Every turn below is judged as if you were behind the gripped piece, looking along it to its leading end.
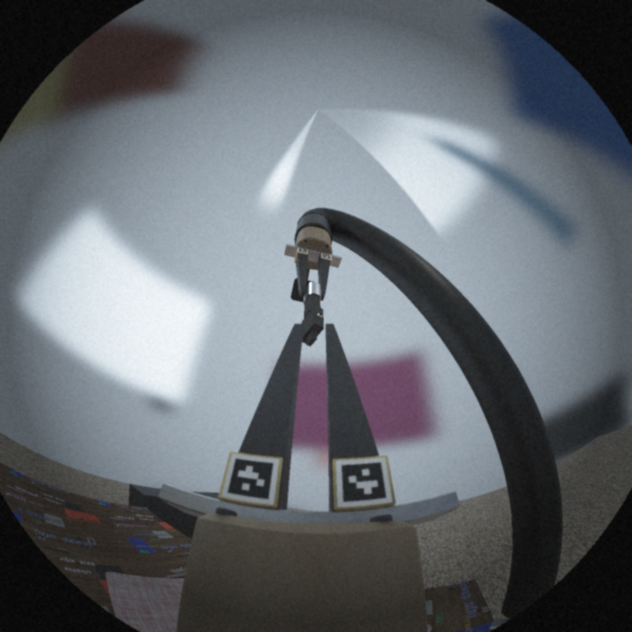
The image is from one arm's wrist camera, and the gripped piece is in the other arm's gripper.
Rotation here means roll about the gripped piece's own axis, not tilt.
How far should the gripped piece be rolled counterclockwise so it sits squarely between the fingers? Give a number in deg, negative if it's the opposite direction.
-16
